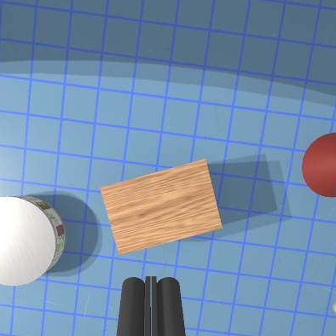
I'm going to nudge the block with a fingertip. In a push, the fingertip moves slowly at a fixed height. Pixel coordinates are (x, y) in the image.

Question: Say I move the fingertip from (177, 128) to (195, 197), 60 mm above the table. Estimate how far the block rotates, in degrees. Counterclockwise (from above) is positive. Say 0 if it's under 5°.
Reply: -35
